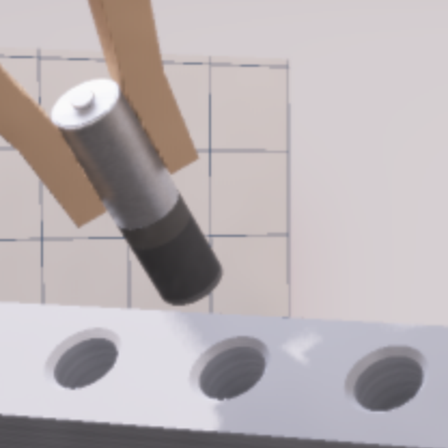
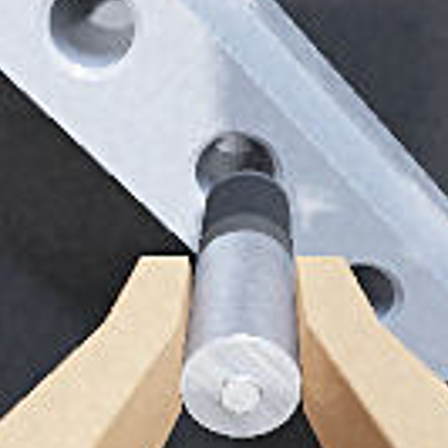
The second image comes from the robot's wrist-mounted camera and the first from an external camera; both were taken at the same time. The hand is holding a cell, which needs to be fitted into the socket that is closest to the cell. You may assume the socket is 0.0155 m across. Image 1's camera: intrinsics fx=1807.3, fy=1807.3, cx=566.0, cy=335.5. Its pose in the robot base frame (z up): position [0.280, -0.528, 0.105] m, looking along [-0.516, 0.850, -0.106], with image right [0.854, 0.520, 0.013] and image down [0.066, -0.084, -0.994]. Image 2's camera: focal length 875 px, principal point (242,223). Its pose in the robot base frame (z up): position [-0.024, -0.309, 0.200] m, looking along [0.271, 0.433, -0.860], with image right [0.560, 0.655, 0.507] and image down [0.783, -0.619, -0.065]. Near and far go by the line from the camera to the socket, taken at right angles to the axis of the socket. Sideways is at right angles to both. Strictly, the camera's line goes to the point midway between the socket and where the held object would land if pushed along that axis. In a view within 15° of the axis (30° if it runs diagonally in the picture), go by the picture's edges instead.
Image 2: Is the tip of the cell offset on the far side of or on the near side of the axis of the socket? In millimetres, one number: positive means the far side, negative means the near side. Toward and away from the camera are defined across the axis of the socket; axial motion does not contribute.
-4.1
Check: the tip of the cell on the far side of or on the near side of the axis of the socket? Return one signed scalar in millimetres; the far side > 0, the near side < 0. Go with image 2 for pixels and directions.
-4.1
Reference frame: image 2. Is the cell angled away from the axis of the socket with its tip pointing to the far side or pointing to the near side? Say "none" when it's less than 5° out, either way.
none
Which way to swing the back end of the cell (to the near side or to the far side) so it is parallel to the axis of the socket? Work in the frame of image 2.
far side
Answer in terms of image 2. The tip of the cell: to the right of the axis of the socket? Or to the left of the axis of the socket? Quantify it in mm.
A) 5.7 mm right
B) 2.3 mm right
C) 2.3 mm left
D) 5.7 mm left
B
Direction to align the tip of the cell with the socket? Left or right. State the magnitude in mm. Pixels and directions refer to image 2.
2.3 mm left
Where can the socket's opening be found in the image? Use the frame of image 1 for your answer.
(229,368)
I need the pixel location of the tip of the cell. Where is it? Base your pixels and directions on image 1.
(192,282)
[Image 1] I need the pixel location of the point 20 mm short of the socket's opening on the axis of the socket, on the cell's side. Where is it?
(194,306)
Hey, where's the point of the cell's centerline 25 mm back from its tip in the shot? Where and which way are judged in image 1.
(140,196)
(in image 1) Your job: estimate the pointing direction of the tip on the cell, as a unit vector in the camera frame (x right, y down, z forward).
[0.27, 0.67, 0.69]
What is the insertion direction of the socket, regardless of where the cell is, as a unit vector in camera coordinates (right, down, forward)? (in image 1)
[0.23, 0.66, 0.71]
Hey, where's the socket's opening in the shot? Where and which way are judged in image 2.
(234,176)
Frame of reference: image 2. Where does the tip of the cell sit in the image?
(247,209)
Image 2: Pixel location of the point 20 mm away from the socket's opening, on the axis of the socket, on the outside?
(233,224)
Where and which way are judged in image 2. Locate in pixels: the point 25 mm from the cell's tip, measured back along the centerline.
(244,283)
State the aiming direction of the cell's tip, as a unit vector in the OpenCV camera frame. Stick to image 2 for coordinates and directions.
[0.02, -0.43, 0.90]
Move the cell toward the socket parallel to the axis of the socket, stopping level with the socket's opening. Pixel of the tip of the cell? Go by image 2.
(246,156)
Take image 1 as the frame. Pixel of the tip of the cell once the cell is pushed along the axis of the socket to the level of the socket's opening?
(231,352)
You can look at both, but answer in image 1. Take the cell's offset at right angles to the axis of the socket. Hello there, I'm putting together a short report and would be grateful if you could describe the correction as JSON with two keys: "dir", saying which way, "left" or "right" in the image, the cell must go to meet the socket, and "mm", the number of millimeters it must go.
{"dir": "left", "mm": 2.0}
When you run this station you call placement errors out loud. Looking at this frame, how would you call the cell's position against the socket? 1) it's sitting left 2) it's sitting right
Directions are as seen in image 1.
2
